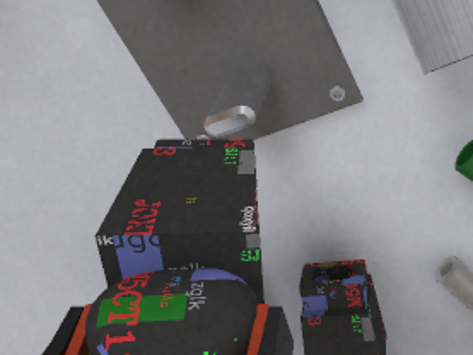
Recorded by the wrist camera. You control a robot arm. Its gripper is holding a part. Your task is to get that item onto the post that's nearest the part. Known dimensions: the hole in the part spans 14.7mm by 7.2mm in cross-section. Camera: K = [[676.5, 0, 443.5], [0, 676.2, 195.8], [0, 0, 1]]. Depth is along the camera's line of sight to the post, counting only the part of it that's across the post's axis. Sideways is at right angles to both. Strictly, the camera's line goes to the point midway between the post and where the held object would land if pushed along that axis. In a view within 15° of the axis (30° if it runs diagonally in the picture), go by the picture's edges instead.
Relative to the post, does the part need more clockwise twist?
No.
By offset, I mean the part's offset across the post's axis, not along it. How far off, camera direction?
1.6 mm too far from the camera.
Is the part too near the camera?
No
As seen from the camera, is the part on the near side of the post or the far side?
far
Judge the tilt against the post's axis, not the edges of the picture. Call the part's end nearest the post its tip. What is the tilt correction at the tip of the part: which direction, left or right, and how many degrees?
Right, 9°
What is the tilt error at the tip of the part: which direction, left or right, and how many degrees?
Left, 9°
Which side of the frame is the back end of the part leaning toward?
Right
